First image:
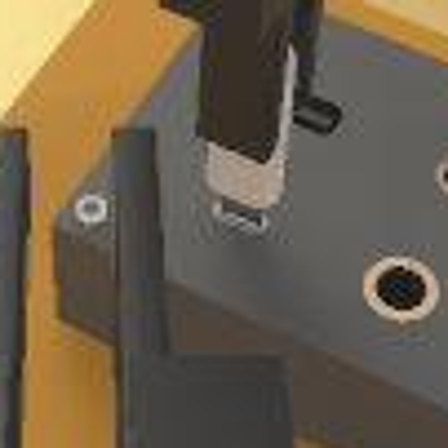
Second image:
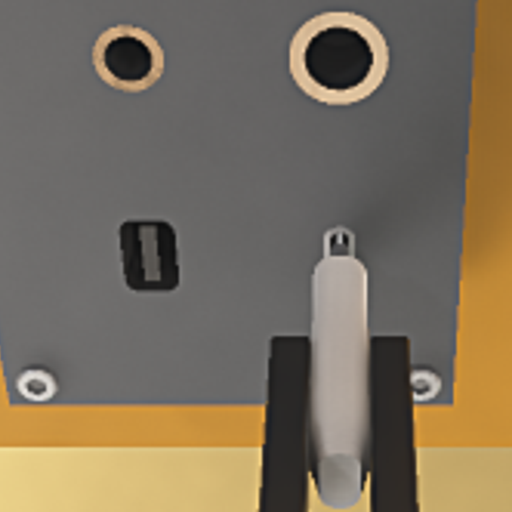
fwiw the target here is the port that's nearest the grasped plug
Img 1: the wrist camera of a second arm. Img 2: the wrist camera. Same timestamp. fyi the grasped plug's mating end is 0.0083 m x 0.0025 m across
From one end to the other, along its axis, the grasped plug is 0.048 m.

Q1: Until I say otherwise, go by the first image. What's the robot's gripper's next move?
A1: It's lined up and straight, so guide it straight in.
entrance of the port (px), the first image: (240, 216)
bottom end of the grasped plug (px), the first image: (241, 208)
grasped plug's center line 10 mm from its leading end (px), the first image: (244, 175)
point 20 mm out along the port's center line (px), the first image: (247, 147)
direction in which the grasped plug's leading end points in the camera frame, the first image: [0.03, 0.59, 0.80]
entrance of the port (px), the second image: (339, 256)
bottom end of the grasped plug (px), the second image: (340, 265)
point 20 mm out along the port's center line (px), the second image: (339, 335)
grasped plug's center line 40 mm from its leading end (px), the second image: (339, 440)
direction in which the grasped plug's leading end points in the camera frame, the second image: [0.00, -0.64, 0.77]
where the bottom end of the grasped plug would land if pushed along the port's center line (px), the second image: (340, 256)
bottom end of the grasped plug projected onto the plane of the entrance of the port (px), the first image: (240, 216)
